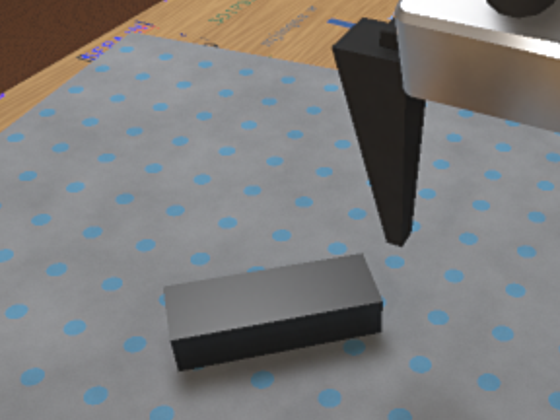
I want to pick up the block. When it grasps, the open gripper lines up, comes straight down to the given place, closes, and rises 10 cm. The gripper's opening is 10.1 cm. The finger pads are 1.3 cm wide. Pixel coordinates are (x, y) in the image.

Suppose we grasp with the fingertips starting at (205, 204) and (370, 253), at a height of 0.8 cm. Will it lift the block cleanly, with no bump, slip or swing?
No.
